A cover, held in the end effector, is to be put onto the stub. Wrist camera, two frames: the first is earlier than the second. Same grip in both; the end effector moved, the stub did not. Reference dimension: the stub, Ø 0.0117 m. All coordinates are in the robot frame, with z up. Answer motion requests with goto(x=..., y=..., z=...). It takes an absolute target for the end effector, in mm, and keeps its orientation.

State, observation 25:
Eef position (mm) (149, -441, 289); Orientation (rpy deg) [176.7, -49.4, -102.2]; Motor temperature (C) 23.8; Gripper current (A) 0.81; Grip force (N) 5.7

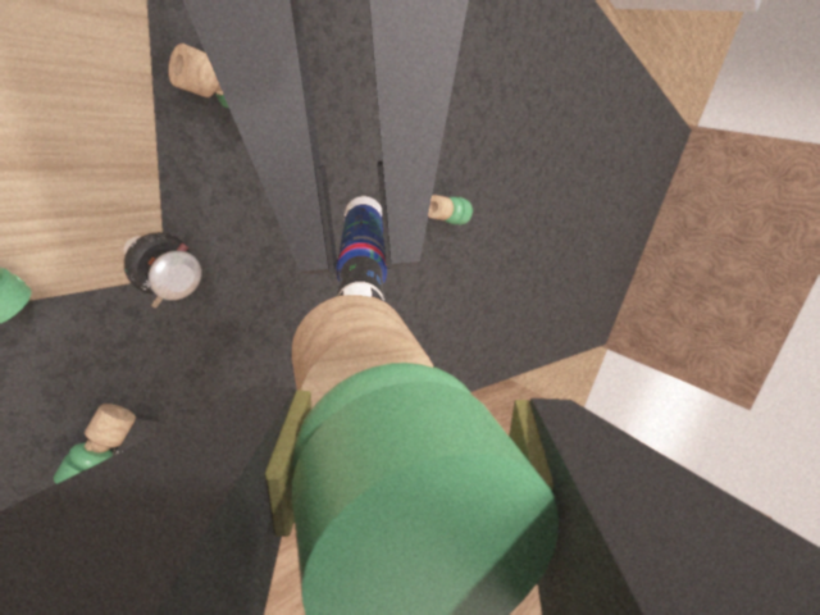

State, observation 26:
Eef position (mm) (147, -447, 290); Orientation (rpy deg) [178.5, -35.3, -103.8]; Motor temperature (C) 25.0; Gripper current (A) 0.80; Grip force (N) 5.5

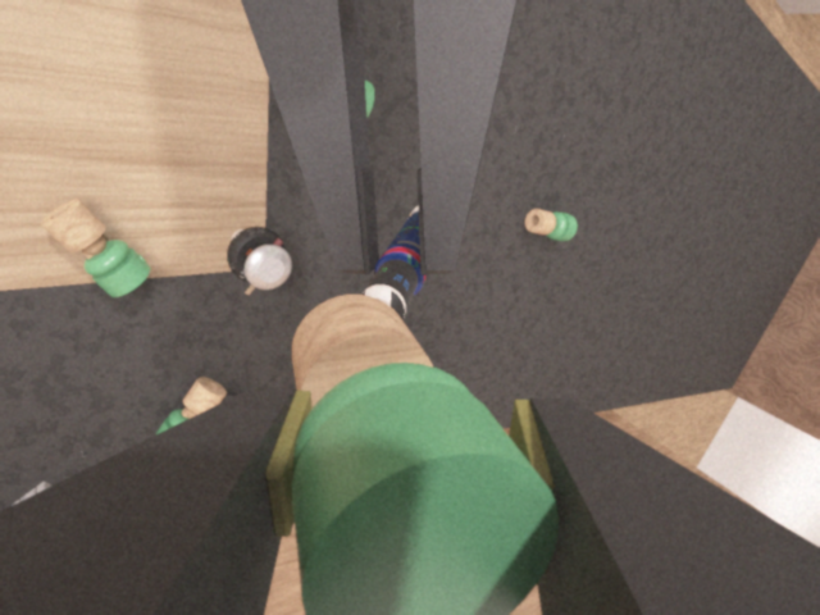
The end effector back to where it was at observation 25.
goto(x=149, y=-441, z=289)
